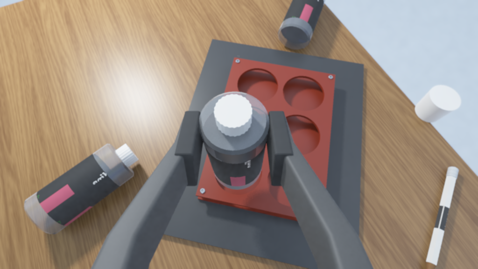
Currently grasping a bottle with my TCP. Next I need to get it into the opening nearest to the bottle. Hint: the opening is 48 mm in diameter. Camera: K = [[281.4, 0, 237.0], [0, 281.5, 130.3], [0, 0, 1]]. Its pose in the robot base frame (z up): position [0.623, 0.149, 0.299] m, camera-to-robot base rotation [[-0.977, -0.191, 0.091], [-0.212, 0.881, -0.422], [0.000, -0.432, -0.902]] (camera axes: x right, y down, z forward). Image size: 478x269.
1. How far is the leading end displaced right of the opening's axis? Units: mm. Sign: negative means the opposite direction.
-0.9

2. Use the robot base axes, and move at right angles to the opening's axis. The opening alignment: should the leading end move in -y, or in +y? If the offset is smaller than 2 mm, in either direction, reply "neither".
-y

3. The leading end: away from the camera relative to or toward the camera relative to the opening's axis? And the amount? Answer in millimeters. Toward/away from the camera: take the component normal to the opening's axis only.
Toward, 6.5 mm

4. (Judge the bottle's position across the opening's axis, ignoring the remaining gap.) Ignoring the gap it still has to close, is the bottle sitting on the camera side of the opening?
Yes

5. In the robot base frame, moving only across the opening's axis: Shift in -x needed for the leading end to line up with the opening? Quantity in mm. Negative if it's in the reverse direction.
-0.5

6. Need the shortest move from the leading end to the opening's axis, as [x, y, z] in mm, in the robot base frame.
[0.5, -6.6, 0.0]

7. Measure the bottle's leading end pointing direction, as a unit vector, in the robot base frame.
[-0.02, -0.02, -1.00]
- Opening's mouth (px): (238,171)
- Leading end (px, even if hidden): (237,166)
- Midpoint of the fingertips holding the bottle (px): (234,126)
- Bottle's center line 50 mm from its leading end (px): (235,145)
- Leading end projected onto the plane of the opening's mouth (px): (237,177)
